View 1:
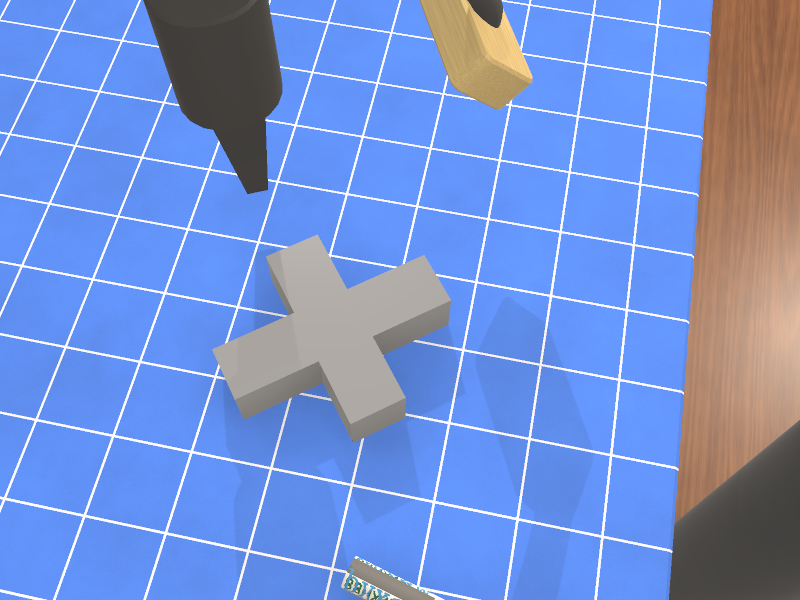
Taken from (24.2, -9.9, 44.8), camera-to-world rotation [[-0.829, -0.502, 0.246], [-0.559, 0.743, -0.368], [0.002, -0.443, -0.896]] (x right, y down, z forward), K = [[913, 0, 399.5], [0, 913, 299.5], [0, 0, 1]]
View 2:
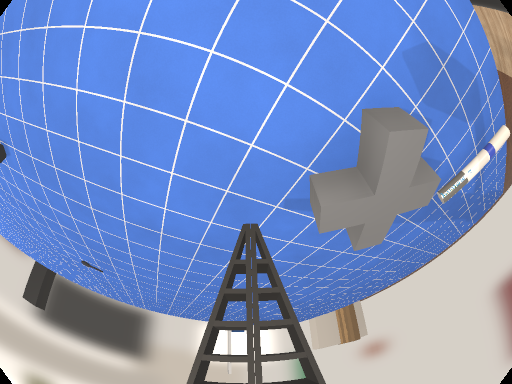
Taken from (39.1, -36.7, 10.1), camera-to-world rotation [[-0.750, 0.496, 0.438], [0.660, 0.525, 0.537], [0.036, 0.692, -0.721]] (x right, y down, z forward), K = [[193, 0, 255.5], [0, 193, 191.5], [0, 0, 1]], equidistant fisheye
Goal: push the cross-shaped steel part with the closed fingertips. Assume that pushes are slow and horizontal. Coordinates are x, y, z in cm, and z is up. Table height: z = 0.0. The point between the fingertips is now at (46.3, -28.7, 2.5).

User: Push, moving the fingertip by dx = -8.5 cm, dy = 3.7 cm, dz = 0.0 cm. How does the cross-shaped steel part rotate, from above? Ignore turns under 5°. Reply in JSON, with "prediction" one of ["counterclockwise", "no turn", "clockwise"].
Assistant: {"prediction": "clockwise"}
